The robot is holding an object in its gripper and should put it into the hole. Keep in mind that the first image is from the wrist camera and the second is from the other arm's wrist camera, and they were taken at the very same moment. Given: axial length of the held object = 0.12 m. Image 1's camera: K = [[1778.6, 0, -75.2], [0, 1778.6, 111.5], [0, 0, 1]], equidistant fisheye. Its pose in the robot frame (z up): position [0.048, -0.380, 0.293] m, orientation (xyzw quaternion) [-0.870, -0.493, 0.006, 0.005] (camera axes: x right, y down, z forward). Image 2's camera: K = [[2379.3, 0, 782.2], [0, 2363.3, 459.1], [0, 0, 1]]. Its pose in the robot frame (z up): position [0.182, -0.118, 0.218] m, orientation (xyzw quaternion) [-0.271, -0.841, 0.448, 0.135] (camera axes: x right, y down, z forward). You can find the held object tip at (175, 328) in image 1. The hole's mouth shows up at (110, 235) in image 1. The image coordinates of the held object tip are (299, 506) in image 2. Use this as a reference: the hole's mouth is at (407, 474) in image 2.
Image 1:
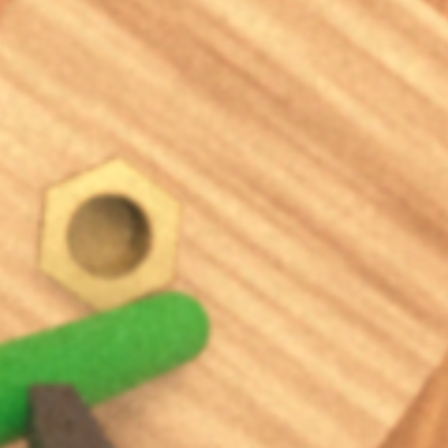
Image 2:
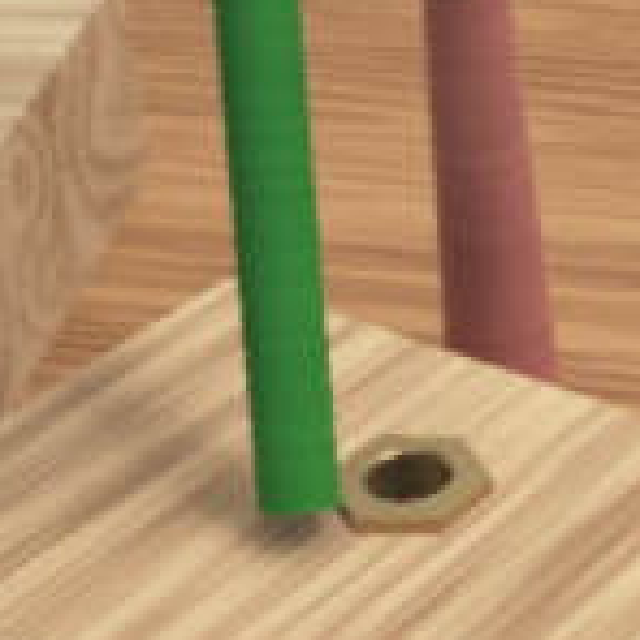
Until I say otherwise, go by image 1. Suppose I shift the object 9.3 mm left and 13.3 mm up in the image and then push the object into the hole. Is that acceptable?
No. Tilt the object's back end 23 degrees right, pivoting on its tip. Then make that move, and slide it straight in.
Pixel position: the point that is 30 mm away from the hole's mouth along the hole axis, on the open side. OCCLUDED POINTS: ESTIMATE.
(133, 248)
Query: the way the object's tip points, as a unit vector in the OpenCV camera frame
[0.39, 0.02, 0.92]
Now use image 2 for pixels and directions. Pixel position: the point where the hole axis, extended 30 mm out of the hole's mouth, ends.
(382, 282)
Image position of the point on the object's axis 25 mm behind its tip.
(283, 318)
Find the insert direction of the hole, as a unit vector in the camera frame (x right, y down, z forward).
[0.02, 0.83, 0.56]
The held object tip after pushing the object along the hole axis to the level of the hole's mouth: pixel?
(301, 519)
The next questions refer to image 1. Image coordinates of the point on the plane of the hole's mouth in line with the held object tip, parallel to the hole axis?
(173, 326)
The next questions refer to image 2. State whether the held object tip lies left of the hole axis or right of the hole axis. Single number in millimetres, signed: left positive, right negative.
14.6
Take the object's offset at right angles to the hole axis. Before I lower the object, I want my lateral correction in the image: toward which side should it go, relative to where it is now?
The right.
